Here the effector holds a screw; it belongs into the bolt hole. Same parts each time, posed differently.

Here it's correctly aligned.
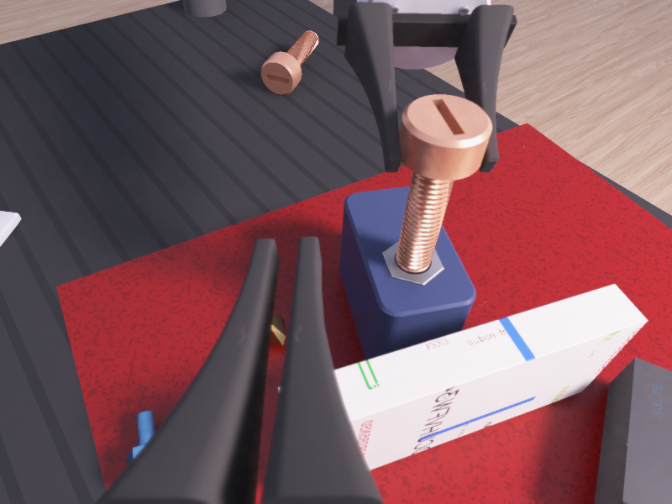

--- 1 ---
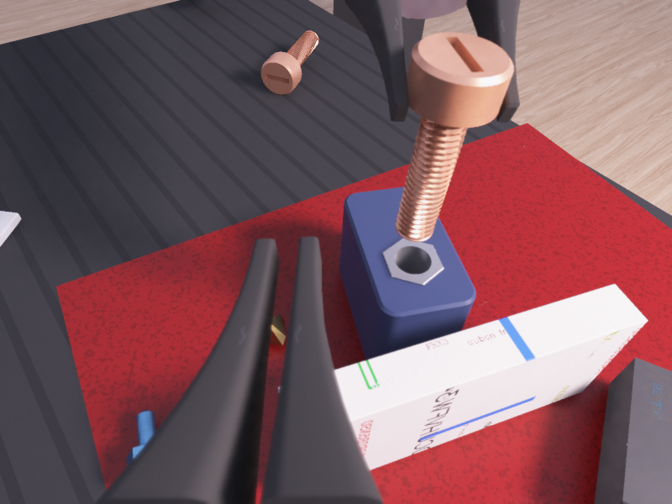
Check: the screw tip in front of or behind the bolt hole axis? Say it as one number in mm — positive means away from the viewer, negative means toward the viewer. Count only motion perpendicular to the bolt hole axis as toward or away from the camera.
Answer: -6
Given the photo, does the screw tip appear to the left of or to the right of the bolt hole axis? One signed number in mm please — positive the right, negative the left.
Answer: -3
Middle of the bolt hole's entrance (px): [413, 259]
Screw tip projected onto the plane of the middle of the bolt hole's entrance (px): [405, 266]

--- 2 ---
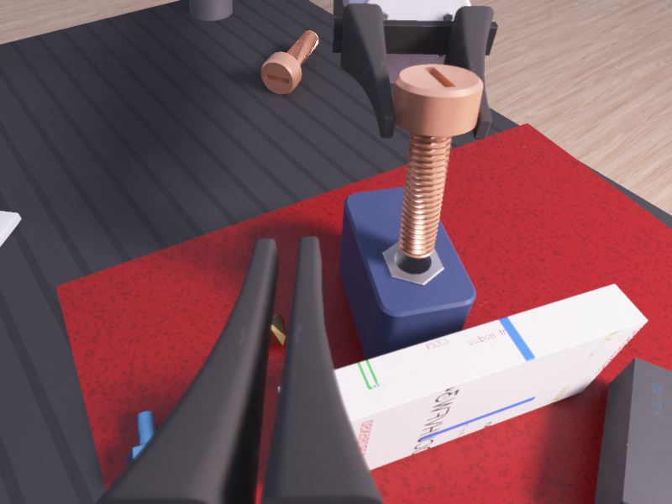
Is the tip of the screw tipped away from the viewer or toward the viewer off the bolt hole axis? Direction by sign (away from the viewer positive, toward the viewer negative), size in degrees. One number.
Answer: -10
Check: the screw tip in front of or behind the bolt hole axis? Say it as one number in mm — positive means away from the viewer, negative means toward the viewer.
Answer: 0
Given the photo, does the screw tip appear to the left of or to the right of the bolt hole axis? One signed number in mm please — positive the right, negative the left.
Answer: 0
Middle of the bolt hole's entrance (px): [413, 259]
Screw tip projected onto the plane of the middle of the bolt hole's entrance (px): [413, 259]

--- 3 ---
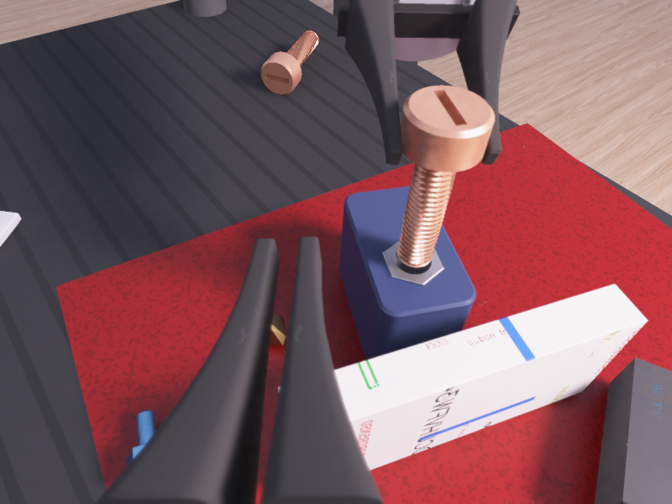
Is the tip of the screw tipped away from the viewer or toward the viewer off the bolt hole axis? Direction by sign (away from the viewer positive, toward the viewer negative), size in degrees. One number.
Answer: 0
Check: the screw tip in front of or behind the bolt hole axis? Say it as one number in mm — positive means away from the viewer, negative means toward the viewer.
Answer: 0
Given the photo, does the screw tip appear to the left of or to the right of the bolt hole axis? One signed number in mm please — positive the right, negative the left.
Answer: 0
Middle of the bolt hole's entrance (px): [413, 259]
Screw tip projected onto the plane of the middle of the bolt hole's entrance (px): [413, 259]

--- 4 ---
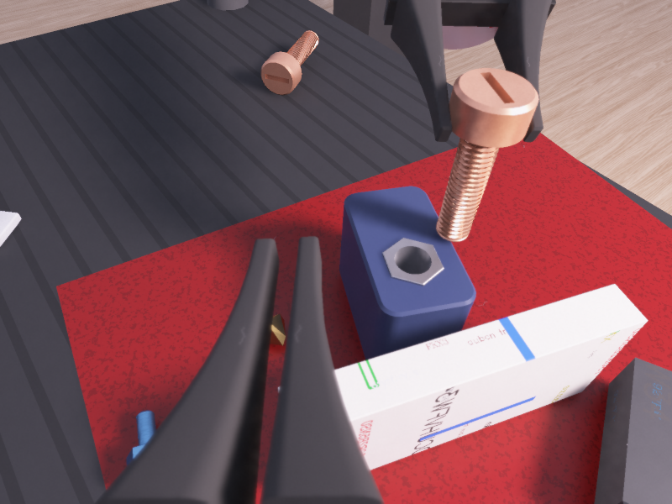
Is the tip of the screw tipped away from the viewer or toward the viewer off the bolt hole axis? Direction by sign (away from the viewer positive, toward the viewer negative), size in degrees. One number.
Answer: 0
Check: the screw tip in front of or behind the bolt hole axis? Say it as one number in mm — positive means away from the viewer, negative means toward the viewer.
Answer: +29
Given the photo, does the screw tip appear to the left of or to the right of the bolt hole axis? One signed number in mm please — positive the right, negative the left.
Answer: +17
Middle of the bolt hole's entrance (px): [413, 259]
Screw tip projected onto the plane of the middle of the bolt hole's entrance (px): [451, 232]

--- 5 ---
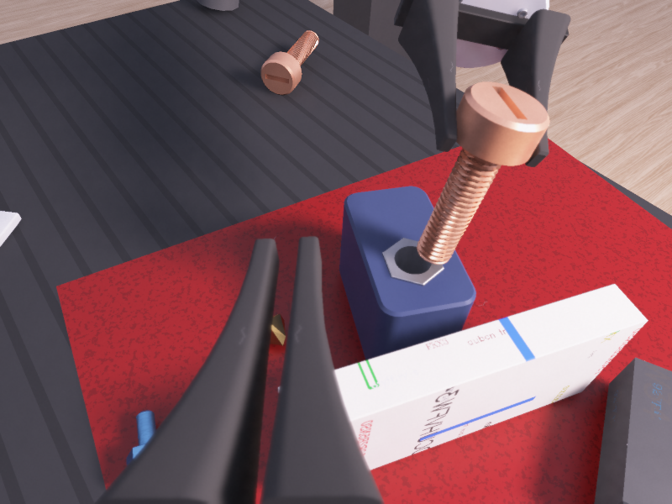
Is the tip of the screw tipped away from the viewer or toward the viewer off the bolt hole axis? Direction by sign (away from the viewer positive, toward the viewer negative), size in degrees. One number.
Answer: -6
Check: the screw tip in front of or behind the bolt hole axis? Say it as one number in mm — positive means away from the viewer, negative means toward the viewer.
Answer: +5
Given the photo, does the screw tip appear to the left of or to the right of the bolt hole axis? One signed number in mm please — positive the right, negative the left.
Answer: +10
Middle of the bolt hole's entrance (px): [413, 259]
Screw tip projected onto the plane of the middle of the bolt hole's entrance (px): [431, 258]

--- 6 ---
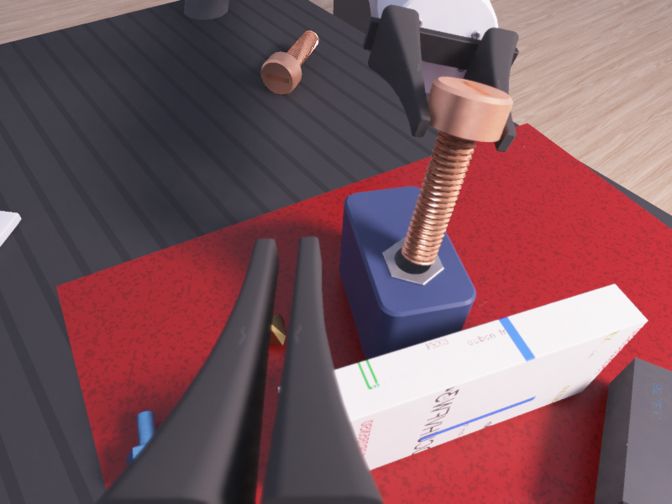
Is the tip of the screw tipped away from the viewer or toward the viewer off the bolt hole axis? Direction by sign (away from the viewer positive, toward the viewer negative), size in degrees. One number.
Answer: -20
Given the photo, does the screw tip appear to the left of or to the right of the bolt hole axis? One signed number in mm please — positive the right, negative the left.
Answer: +2
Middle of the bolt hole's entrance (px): [413, 259]
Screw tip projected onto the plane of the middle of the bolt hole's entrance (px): [416, 260]

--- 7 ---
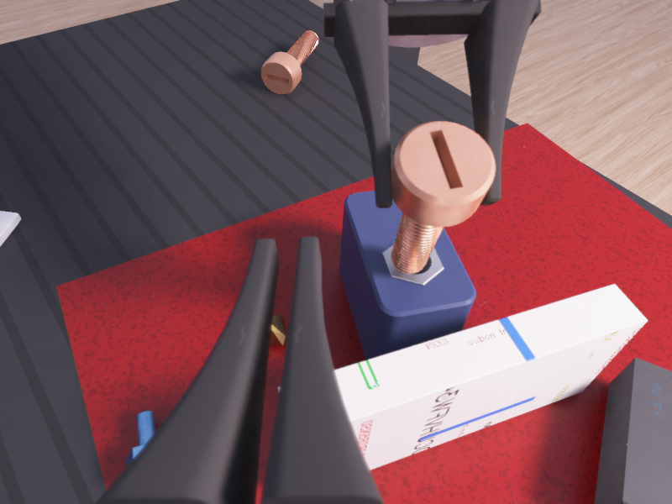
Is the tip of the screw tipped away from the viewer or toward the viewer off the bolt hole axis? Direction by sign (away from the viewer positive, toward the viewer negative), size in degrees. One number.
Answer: +17
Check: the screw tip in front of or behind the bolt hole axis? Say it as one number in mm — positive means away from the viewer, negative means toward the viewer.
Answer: -6
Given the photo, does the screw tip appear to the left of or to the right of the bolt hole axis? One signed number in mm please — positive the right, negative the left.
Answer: -3
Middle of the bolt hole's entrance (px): [413, 259]
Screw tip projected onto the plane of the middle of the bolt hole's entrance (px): [406, 266]
